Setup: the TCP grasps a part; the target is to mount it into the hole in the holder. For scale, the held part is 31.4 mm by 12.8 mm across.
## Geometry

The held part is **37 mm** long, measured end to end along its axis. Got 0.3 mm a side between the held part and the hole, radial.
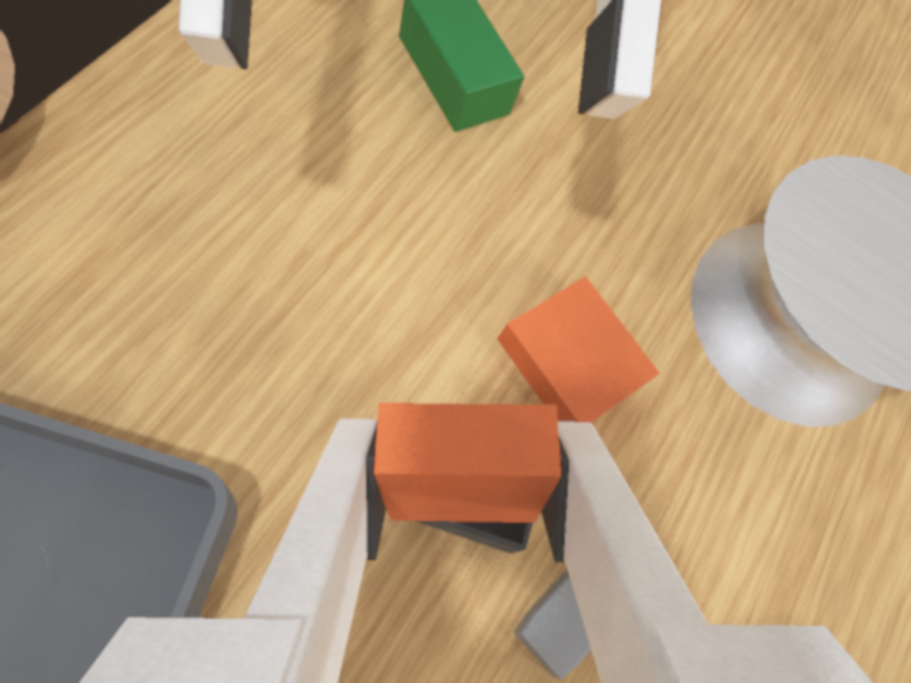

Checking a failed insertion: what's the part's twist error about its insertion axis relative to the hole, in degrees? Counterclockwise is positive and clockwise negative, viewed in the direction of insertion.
16°
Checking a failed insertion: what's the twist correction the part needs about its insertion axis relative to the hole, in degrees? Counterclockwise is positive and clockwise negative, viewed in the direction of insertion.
-16°
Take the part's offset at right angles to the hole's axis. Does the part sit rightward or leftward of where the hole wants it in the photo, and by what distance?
Leftward, 8.7 mm
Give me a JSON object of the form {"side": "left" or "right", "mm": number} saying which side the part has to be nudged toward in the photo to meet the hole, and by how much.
{"side": "right", "mm": 8.7}
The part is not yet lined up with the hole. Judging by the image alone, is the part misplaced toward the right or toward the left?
Toward the left
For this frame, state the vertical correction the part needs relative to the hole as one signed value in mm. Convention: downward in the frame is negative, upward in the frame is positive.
+2.5 mm
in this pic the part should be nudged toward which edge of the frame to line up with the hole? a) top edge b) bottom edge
a
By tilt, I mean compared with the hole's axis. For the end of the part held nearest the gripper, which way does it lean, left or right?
left
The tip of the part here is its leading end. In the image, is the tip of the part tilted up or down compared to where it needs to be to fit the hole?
down
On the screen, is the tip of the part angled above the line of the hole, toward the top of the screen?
No
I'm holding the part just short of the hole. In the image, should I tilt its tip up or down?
Up
